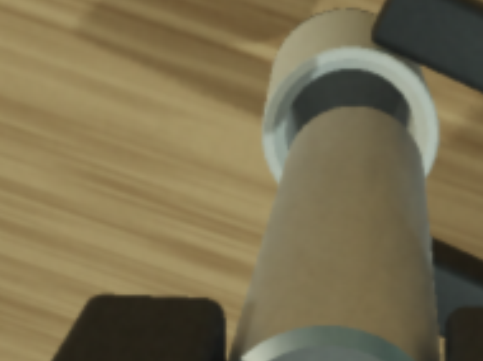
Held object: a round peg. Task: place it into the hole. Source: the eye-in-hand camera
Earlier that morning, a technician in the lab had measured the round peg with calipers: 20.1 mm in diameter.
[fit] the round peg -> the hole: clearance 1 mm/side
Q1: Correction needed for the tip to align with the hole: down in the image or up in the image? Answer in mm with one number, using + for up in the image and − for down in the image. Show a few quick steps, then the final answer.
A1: Tip at (354, 171), hole at (350, 135)
Gap along the axis ≈ 28.6 mm
Pushed straight in, it lands at (350, 123)
Its miss has a component of 12.1 px up in the image
Scale that way ≈ 5.79 px/mm
Offset = 12.1 / 5.79 = 2.1 mm
Final answer: -2.1
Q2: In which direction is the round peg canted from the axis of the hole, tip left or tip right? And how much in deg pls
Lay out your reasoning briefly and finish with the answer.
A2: Tip at (354, 171)
50 mm back along its center line: (341, 302)
If it were straight, that would be at (365, 302)
The difference has a component of 24.2 px left
At about 9.29 px/mm, that's 24.2 / 9.29 = 2.6 mm
Its rear end leans asin(2.6 / 50) = 3° that way, so its tip points right
Final answer: Right, 3 degrees
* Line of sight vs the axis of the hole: 15 degrees
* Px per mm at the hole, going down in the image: 5.8
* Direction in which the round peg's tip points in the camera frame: [0.05, -0.28, 0.96]
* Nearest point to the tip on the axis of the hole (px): (354, 185)
